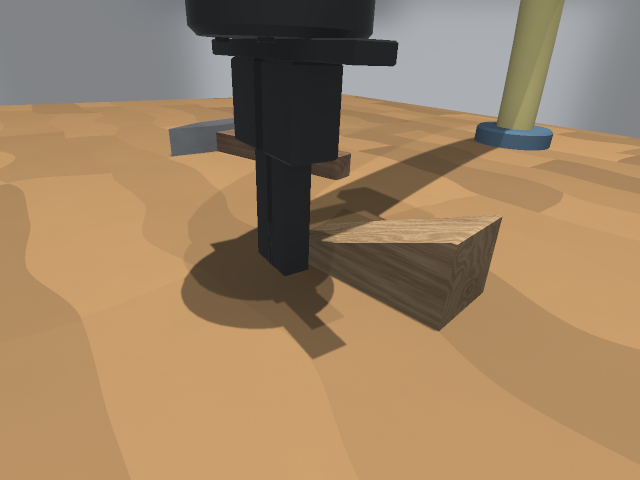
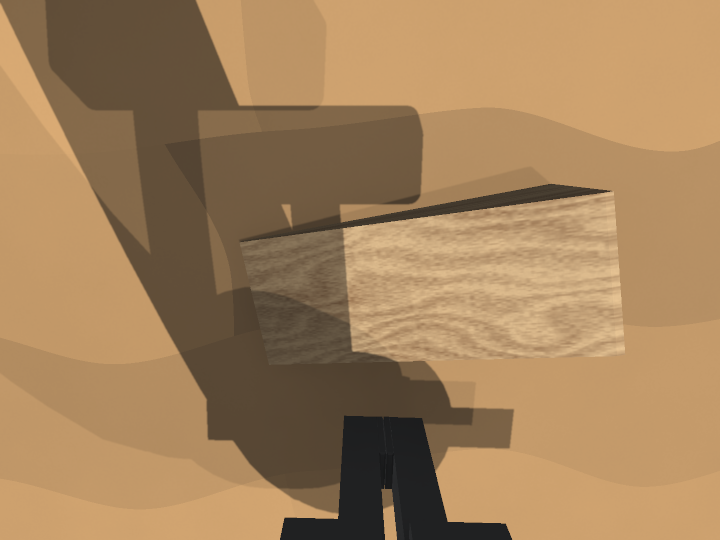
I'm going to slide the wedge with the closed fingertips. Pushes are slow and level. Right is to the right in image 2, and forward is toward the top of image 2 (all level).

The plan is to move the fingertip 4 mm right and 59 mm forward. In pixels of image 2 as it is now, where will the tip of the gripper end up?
[398, 245]

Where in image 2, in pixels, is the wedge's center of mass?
[456, 277]

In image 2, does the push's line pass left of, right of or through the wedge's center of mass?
Left of it

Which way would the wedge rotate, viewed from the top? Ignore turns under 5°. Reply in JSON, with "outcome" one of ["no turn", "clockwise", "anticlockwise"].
{"outcome": "clockwise"}
